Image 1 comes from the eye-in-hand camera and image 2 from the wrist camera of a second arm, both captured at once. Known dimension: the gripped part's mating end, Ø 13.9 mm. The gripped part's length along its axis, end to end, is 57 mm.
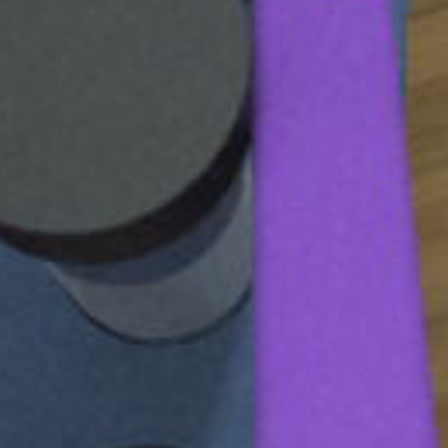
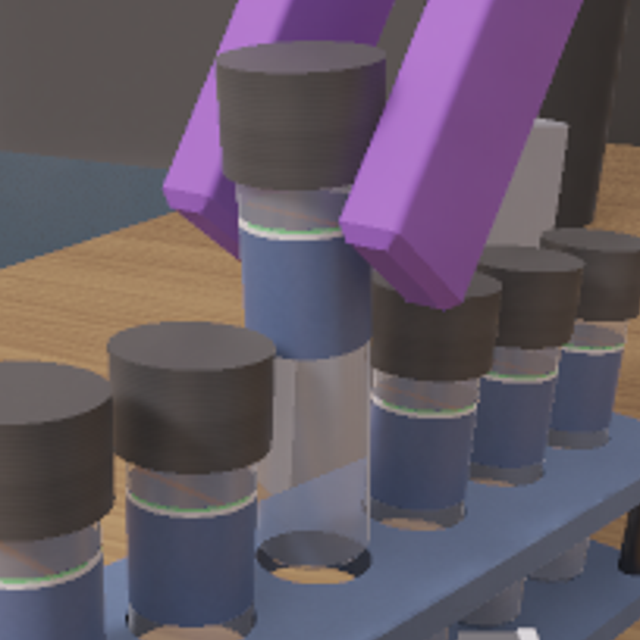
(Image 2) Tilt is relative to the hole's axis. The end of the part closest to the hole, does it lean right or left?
It leans right.
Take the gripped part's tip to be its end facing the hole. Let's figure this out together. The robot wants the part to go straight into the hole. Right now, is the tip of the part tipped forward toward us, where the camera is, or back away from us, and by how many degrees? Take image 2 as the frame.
Back away from us, 7 degrees.
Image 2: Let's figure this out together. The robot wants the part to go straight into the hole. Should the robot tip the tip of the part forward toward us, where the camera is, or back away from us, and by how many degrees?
Forward toward us, 7 degrees.
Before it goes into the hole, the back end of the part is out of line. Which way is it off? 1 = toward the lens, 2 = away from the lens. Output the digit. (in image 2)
1
